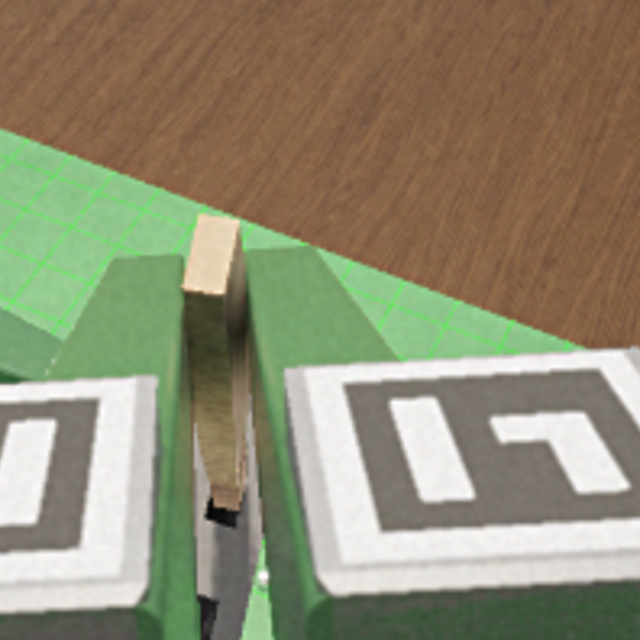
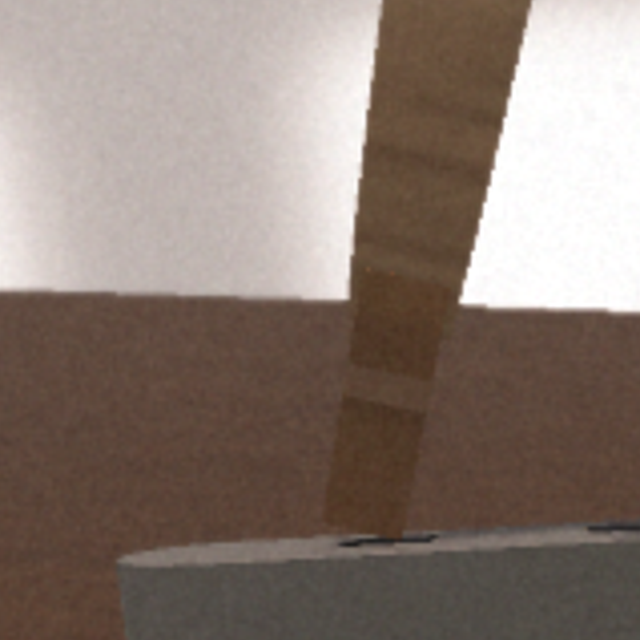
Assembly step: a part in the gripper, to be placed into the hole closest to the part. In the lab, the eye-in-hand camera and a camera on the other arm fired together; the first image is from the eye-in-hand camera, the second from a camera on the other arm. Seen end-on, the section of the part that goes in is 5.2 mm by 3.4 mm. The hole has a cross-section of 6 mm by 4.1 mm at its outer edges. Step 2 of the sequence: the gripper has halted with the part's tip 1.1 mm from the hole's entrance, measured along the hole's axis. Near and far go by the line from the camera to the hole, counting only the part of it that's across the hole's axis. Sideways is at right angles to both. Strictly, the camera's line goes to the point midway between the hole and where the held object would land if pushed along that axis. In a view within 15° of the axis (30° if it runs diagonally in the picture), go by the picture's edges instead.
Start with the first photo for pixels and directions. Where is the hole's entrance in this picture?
(225, 503)

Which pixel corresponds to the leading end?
(230, 489)

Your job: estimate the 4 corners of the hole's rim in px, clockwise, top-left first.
(214, 478), (244, 488), (235, 528), (204, 518)

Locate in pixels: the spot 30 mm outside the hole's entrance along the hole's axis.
(298, 374)

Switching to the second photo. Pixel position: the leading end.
(363, 524)

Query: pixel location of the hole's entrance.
(388, 541)

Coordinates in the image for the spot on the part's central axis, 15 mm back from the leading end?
(406, 286)

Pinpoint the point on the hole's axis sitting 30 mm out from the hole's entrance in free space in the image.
(348, 23)

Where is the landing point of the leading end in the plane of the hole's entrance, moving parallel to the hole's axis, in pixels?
(365, 542)

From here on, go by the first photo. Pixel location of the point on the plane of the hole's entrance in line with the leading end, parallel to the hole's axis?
(228, 493)

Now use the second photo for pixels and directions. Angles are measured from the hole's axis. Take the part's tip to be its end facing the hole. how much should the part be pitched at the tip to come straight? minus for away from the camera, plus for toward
+15°

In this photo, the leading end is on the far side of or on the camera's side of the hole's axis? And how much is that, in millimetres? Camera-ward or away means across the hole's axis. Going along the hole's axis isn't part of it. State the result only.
0.3 mm to the far side

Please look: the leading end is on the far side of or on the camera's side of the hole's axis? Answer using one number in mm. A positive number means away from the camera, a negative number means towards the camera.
0.3

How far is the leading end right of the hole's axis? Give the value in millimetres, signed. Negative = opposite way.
-1.5

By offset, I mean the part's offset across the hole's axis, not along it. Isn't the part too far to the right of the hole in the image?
No

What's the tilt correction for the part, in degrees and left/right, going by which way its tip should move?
14° right

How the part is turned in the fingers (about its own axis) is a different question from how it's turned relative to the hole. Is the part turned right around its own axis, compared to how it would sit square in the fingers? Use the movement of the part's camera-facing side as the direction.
no
